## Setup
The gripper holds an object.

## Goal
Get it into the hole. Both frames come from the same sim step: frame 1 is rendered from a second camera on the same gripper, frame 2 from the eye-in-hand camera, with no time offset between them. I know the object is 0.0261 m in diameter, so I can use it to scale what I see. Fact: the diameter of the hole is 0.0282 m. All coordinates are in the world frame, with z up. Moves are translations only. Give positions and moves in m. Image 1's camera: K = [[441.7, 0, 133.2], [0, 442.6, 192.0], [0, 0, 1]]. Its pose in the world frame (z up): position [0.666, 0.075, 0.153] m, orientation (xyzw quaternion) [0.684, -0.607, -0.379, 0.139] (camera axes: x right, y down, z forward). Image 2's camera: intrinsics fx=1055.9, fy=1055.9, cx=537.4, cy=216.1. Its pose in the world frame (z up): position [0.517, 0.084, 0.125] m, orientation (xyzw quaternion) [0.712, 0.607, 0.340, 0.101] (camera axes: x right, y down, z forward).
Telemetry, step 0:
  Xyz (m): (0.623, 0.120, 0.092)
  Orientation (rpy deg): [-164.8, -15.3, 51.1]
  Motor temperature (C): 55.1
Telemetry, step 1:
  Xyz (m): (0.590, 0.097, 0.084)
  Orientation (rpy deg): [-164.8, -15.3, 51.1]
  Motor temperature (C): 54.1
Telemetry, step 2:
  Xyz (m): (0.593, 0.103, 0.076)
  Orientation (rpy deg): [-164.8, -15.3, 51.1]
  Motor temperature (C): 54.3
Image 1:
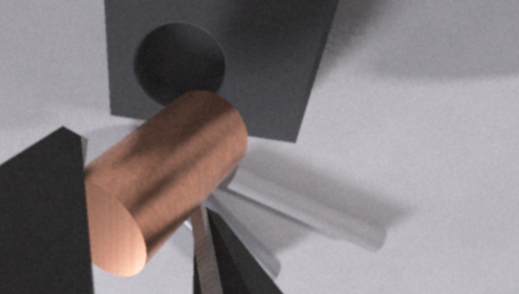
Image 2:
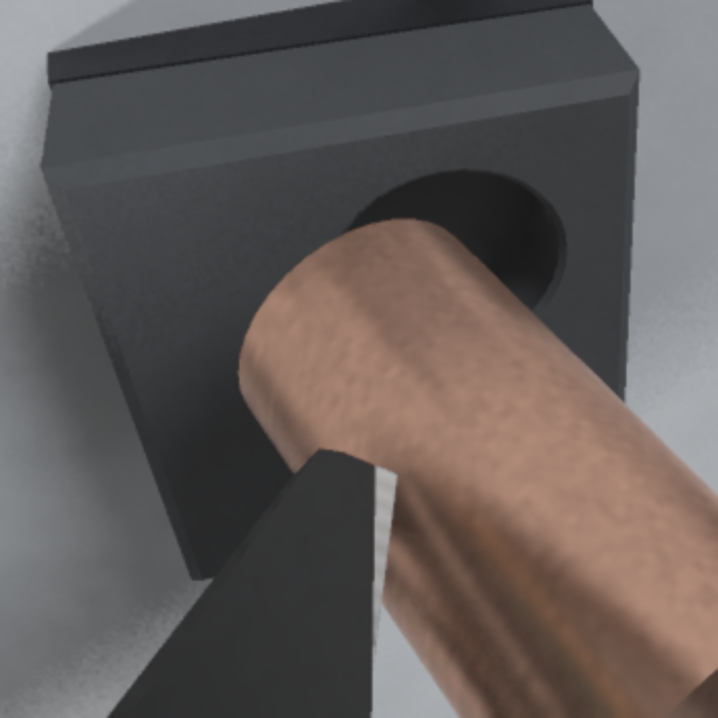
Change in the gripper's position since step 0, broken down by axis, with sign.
(-0.030, -0.017, -0.016)
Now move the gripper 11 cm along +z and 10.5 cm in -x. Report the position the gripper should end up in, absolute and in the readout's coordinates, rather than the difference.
(0.488, 0.103, 0.186)
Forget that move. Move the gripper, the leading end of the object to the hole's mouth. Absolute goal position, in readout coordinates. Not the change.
(0.603, 0.116, 0.059)
